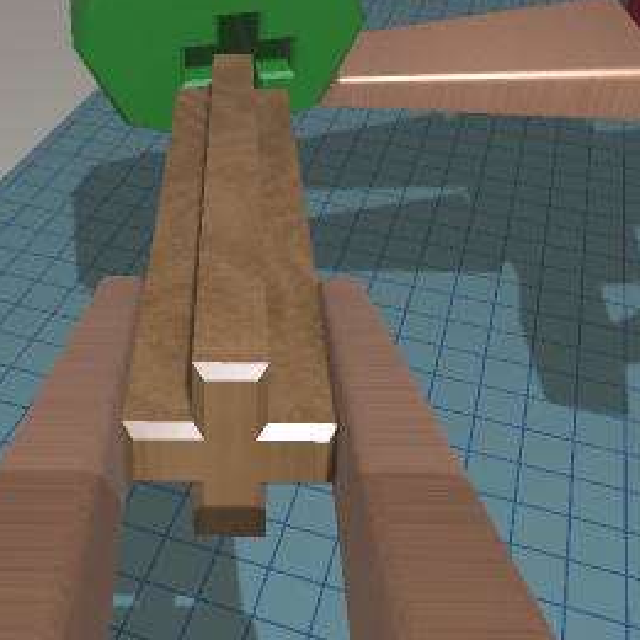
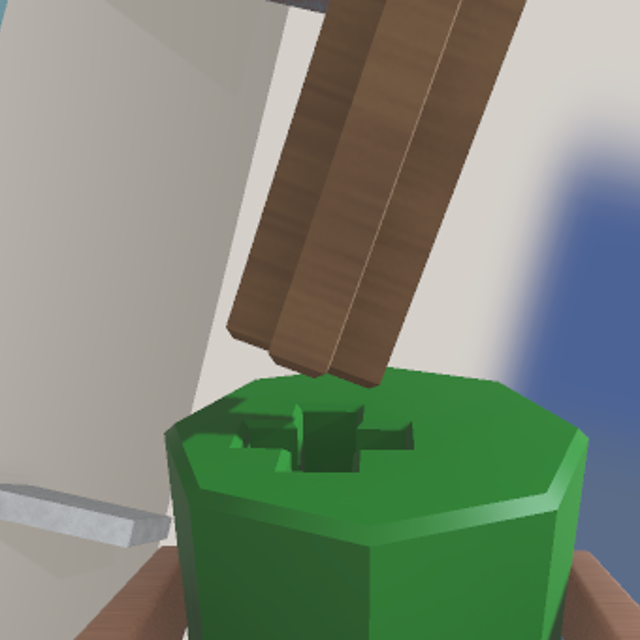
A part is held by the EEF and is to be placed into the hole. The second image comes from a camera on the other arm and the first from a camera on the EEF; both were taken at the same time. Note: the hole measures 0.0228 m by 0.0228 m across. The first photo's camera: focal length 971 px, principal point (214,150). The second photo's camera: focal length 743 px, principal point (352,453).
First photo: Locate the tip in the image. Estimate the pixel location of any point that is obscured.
(232,103)
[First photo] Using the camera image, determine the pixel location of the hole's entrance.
(239,62)
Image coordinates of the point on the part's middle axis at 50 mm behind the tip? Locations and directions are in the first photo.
(232,210)
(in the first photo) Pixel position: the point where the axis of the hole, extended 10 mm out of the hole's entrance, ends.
(247,92)
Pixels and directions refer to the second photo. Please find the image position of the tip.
(303,361)
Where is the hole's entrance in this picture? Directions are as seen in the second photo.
(324,433)
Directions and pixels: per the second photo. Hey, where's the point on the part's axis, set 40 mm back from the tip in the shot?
(408,60)
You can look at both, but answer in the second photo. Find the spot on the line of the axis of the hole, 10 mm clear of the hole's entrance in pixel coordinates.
(322,365)
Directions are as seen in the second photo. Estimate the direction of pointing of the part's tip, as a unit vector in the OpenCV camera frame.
[-0.34, 0.90, 0.25]
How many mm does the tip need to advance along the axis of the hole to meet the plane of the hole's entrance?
10 mm
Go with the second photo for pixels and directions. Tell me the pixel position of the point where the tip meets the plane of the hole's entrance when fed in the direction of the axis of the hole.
(305,425)
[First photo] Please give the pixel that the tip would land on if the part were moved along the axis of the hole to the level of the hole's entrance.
(225,75)
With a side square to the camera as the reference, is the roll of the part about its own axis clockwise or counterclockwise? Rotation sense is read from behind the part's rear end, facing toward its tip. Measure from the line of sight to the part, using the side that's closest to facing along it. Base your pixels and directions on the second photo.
Clockwise
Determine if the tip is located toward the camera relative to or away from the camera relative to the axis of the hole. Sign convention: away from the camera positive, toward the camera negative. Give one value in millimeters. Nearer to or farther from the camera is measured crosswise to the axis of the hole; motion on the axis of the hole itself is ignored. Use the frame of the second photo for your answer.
3
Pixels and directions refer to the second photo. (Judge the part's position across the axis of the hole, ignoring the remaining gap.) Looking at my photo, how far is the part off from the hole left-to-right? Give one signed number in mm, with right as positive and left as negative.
-3 mm
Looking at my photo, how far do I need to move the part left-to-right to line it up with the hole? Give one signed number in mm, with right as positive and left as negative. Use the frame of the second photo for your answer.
+3 mm
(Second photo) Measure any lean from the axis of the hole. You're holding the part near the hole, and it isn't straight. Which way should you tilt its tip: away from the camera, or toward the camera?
away
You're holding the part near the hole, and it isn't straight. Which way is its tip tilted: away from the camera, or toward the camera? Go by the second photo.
toward
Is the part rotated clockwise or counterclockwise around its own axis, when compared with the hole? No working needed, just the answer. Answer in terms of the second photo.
Clockwise
